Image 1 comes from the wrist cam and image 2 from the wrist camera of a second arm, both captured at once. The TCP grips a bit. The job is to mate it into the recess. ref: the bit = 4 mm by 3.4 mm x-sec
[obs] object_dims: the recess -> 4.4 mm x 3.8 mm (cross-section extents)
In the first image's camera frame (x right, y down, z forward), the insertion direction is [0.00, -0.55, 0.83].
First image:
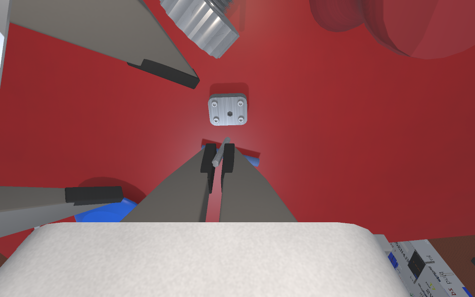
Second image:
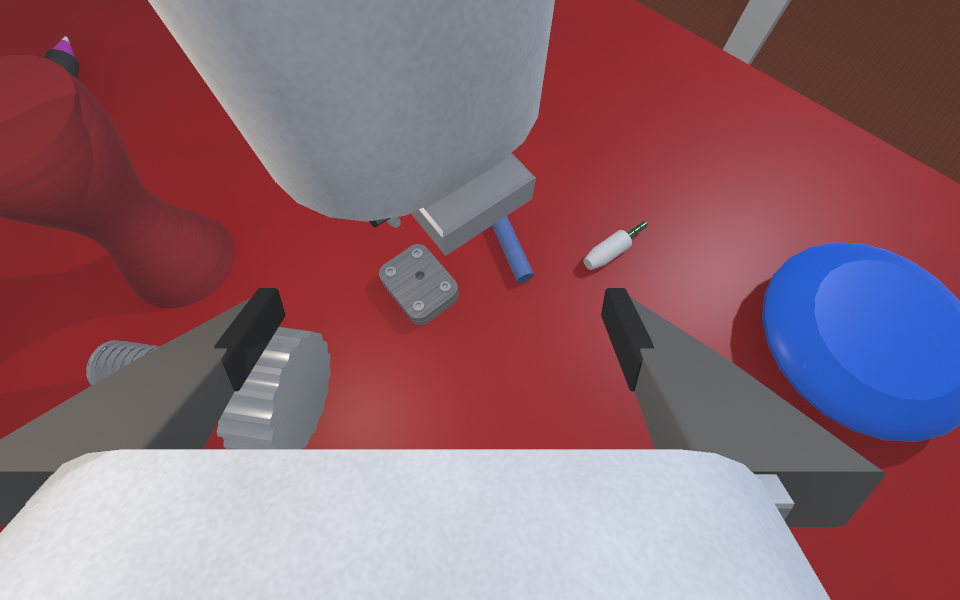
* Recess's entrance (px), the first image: (229, 113)
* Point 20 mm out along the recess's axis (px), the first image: (229, 124)
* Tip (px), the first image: (227, 139)
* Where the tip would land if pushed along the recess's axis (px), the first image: (230, 111)
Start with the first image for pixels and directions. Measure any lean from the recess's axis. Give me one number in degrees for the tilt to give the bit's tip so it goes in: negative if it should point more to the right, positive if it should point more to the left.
+7°
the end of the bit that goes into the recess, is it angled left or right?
right
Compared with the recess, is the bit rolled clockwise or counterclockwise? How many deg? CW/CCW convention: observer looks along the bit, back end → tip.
Unclear from this view: probably between 15° clockwise and 16° counterclockwise. A closer look or another angle would help.
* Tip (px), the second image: (396, 223)
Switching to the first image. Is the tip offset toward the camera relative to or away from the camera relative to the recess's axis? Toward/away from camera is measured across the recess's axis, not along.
Toward
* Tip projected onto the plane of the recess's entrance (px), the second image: (414, 277)
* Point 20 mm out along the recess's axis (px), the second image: (413, 254)
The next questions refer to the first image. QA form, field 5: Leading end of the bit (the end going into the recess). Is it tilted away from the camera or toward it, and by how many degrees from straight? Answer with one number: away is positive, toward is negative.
13°
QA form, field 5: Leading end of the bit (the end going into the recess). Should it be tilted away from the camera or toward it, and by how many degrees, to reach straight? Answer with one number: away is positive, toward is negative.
-13°
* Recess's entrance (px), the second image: (419, 275)
